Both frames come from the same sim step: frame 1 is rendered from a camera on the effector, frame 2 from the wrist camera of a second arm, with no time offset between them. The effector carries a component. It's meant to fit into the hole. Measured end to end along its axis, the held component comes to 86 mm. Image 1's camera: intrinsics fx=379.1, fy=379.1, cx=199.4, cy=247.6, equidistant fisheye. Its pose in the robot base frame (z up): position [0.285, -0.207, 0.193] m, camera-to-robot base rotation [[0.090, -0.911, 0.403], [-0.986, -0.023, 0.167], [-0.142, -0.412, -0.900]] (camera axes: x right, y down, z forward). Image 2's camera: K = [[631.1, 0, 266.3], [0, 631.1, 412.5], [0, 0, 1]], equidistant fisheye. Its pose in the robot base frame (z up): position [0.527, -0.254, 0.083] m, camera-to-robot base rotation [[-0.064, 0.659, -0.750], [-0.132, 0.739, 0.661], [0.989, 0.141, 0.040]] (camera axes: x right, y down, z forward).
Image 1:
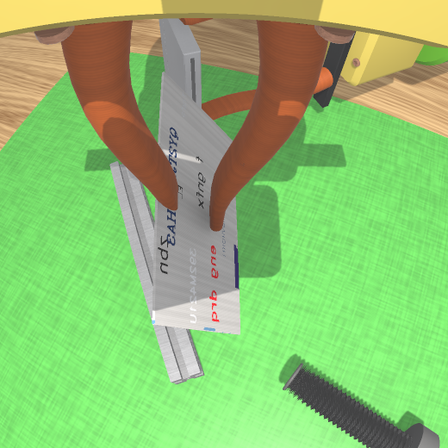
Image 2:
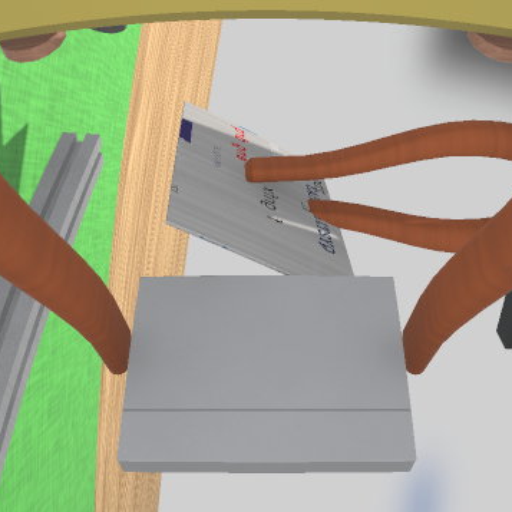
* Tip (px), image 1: (201, 109)
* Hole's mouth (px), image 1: (194, 107)
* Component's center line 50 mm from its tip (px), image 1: (203, 225)
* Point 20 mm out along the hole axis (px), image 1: (208, 144)
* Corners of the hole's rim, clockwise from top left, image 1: (190, 60), (194, 59), (197, 144), (194, 145)
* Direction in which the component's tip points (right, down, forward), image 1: [-0.01, -0.96, 0.29]
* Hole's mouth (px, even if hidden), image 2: (266, 282)
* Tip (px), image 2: (270, 267)
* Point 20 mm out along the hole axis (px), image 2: (266, 222)
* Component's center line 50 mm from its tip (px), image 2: (259, 177)
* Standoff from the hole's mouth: 2.9 mm
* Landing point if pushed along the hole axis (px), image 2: (270, 276)
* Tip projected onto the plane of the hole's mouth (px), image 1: (199, 104)
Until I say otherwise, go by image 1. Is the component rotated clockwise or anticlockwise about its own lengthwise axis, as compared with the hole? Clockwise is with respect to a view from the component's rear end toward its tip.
Anticlockwise
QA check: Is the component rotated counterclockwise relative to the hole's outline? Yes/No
Yes
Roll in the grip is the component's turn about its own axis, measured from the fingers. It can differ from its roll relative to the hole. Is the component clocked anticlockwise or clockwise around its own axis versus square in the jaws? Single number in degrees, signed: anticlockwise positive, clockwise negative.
+31.3
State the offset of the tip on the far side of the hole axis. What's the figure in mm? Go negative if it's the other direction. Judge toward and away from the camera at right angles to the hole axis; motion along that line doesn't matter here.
-0.4
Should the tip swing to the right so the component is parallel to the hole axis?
No
